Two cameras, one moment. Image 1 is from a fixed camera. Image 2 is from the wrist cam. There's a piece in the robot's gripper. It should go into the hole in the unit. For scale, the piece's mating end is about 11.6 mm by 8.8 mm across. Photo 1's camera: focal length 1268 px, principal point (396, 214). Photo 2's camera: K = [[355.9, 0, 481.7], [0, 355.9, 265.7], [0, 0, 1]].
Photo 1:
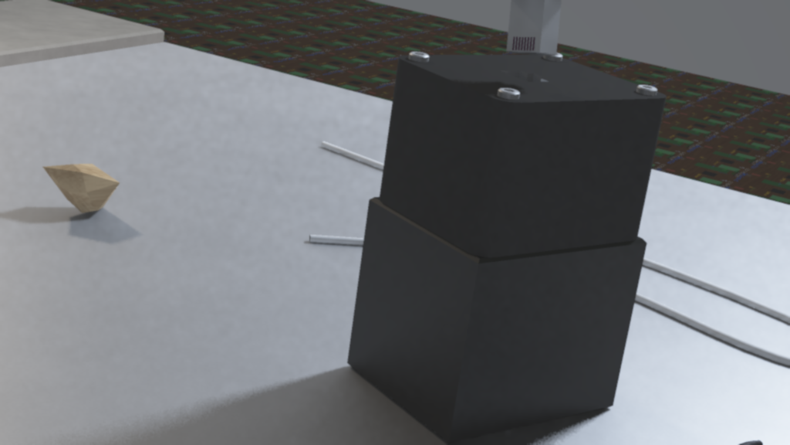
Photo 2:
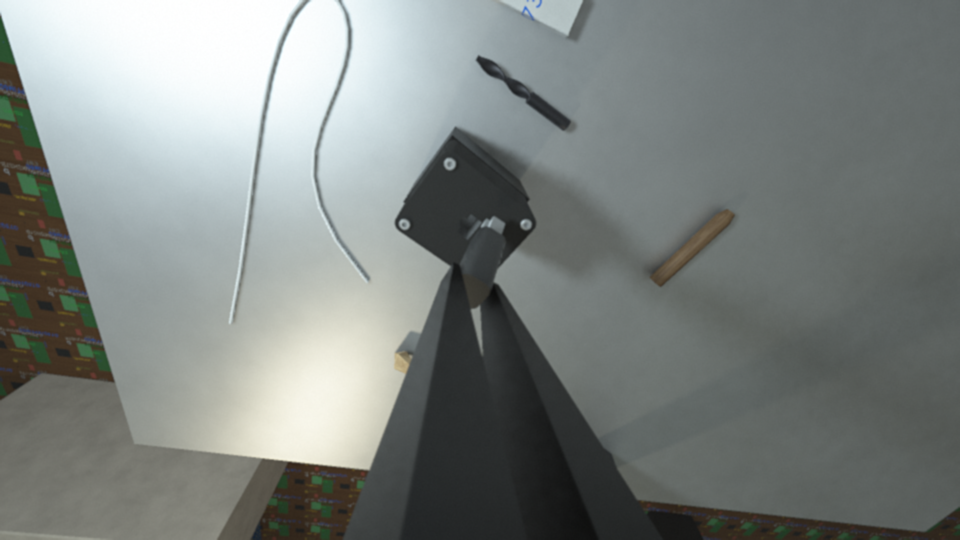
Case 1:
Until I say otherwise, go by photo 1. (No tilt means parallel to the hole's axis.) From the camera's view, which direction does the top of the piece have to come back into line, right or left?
Right
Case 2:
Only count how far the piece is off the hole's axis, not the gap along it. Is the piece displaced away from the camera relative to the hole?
No
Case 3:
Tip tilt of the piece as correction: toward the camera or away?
As correction, the tip should be tilted 14° away from the camera.
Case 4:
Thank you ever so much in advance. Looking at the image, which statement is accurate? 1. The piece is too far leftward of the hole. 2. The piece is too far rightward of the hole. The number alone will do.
2
